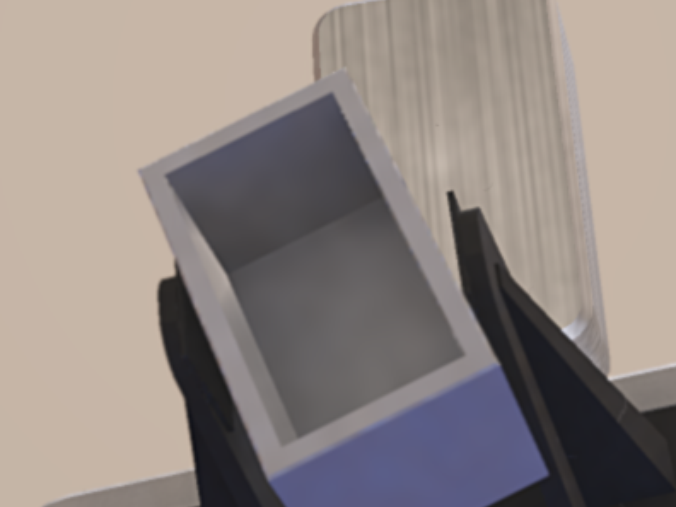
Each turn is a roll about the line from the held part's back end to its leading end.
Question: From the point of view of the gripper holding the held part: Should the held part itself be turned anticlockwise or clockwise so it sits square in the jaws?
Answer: Anticlockwise

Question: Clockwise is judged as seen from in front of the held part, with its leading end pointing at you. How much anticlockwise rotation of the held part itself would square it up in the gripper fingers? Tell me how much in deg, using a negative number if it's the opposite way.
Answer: -16
